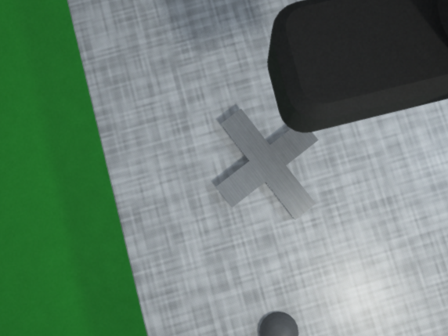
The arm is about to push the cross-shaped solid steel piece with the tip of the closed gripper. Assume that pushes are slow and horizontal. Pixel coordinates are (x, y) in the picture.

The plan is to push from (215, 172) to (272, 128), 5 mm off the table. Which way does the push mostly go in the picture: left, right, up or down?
right

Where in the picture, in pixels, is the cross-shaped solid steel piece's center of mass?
(267, 163)

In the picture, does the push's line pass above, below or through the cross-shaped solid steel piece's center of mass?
Above it

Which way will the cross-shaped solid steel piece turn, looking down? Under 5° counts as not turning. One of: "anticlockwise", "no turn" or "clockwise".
clockwise
